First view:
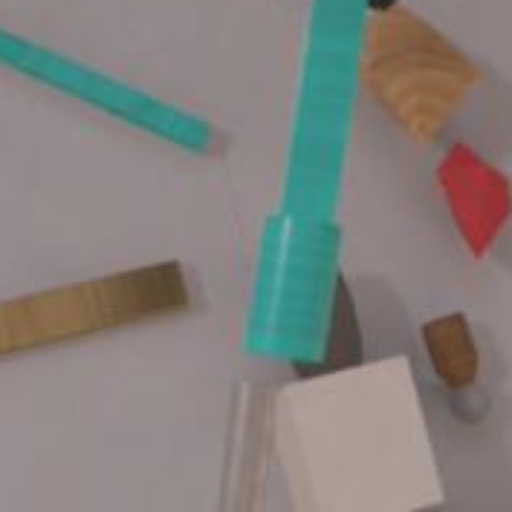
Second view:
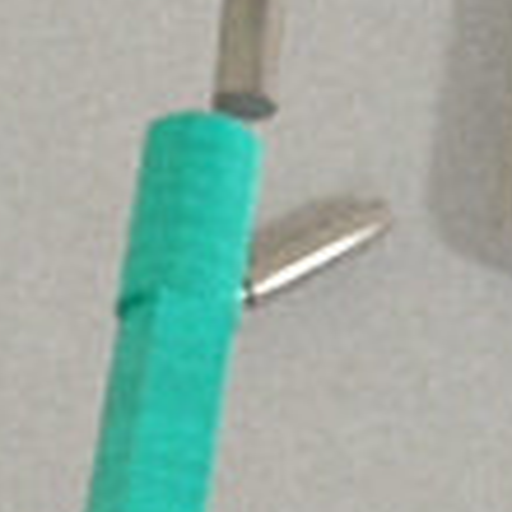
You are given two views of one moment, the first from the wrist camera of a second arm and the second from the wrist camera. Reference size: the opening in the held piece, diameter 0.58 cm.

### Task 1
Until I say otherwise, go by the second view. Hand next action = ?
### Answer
Swing the held piece's rear end 2° away from the camera, pivoting on its leading end. Move the held piece 3 mm right. Then guide it straight on.
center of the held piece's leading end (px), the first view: [281, 356]
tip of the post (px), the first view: [255, 382]
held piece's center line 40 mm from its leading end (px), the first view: [333, 30]
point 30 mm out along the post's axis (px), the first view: [284, 132]
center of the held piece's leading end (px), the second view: [202, 139]
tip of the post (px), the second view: [243, 106]
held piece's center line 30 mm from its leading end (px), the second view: [148, 482]
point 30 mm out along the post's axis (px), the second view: [206, 450]
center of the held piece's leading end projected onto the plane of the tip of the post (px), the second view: [206, 103]
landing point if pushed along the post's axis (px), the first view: [278, 384]

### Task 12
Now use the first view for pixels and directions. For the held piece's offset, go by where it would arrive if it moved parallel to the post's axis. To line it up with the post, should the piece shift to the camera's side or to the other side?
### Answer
the camera's side

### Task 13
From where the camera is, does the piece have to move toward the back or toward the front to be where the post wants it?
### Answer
front
